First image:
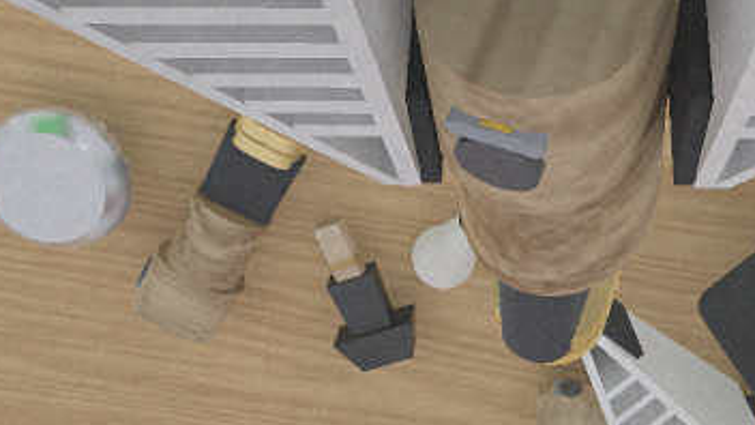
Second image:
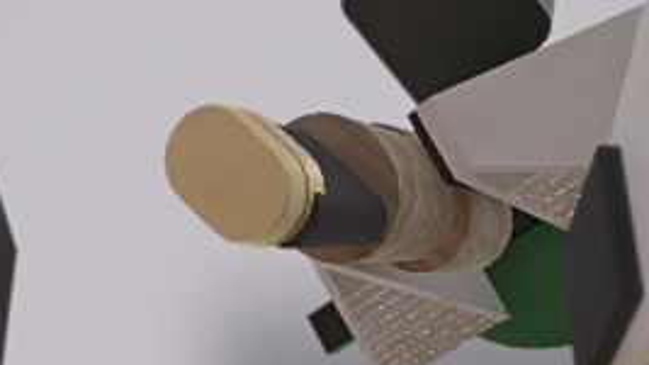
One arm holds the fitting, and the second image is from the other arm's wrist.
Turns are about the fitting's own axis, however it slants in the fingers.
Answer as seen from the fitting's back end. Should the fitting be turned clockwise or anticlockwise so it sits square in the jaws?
Anticlockwise
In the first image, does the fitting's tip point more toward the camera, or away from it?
Away
